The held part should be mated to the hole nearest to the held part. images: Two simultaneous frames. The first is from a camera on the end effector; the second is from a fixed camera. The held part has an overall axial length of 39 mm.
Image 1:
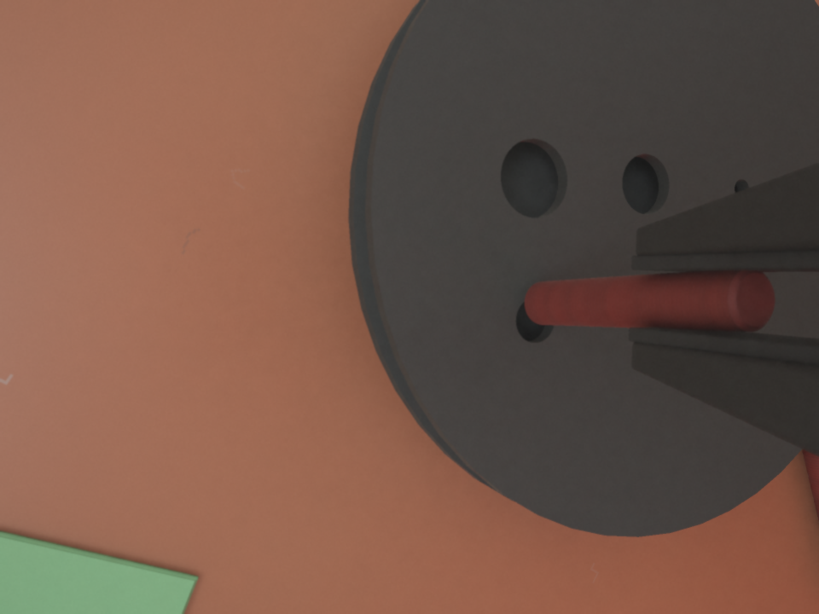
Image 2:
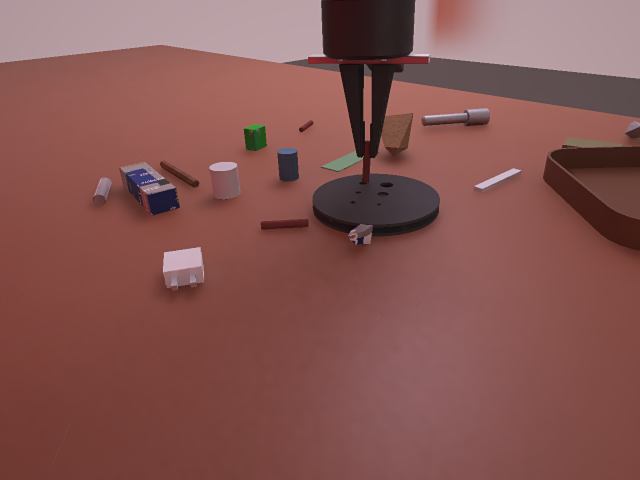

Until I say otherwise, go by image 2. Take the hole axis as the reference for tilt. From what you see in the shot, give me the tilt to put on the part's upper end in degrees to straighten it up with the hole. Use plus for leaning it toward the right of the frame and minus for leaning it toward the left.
-2°
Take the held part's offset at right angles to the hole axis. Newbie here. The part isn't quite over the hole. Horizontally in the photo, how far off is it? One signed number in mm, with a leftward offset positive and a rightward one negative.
-3 mm
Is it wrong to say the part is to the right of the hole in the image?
No
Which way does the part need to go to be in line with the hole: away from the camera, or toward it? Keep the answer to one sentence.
It needs to go away from the camera.
